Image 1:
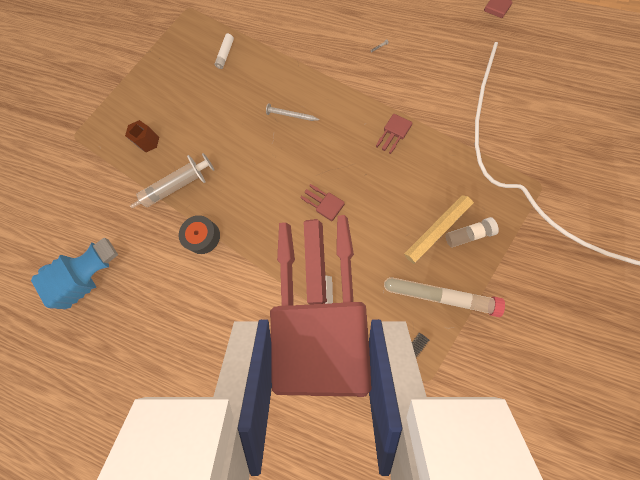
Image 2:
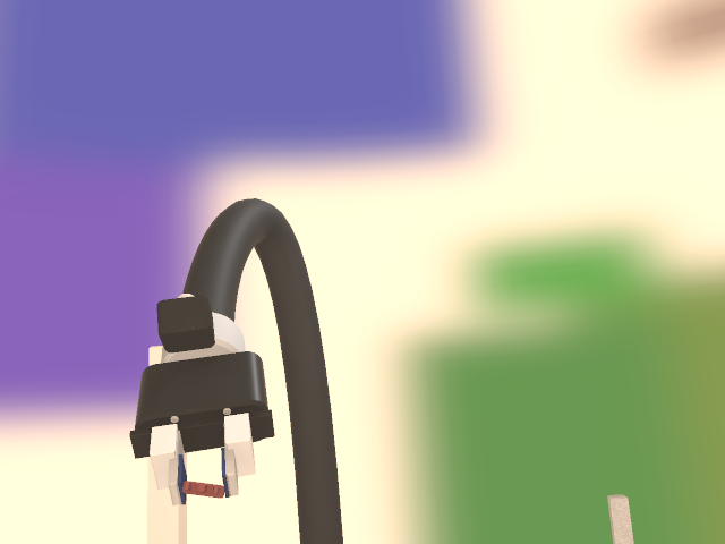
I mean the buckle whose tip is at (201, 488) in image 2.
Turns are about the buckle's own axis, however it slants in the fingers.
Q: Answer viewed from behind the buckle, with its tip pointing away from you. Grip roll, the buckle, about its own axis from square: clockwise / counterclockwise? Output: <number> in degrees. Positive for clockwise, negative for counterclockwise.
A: -16.5
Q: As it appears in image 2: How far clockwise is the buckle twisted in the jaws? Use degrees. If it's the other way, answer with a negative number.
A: +16.5
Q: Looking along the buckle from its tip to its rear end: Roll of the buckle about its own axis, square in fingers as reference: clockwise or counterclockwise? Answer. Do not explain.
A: clockwise
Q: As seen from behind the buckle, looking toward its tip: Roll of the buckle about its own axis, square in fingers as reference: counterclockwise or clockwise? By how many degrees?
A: counterclockwise, 16.5°
